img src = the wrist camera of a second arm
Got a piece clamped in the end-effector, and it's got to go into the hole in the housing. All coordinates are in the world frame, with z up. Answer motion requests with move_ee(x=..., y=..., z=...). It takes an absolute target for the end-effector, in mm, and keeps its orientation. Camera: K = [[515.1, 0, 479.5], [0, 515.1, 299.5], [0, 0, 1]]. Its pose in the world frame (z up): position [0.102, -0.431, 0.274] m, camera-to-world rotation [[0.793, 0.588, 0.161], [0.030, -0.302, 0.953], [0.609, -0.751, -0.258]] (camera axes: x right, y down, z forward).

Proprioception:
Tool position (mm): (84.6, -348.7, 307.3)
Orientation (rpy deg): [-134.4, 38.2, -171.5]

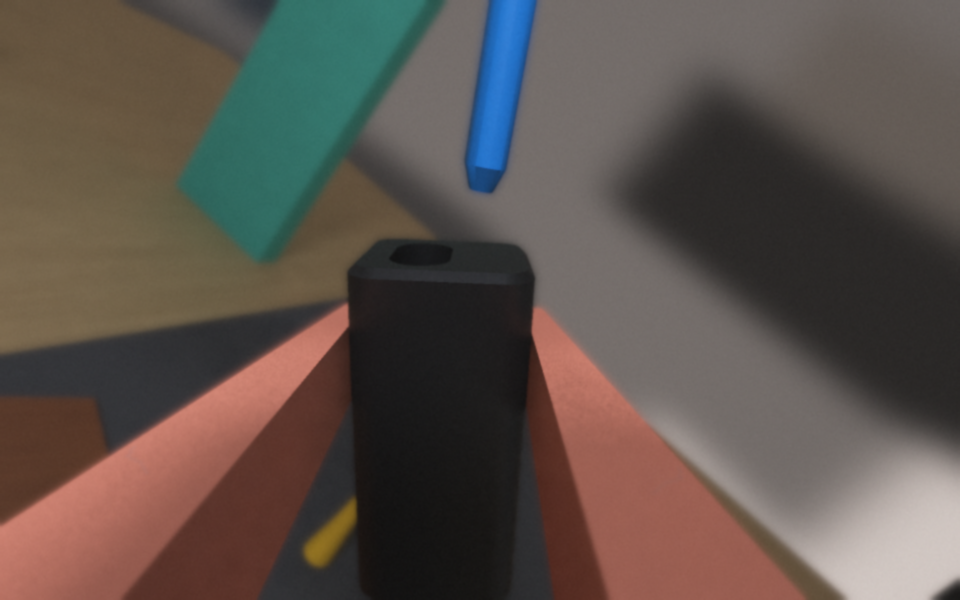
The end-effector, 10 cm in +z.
move_ee(x=84.6, y=-348.7, z=407.3)

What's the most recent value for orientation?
[-134.4, 38.2, -171.5]
